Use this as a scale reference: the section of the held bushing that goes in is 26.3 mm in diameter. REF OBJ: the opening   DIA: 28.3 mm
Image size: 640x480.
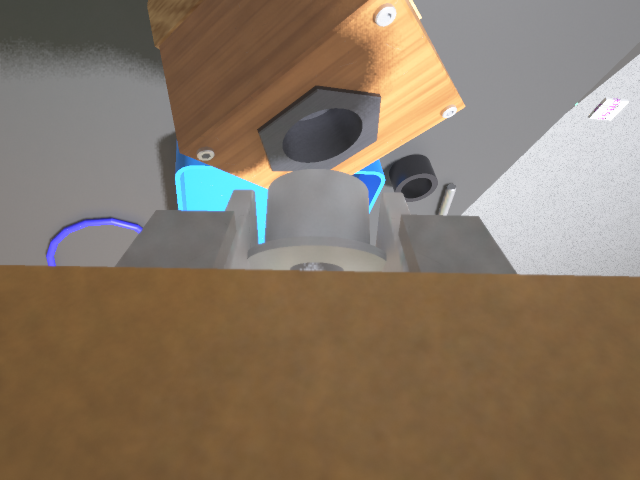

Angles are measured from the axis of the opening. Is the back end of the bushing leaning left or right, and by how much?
Left, 17°
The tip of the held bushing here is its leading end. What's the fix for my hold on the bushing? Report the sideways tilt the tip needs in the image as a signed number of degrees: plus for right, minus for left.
-17°
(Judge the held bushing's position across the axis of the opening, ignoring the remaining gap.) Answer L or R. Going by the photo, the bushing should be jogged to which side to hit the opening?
R
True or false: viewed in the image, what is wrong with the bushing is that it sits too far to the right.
False
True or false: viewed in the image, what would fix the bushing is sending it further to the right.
True
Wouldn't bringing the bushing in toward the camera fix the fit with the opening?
No
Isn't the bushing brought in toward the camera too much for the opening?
Yes
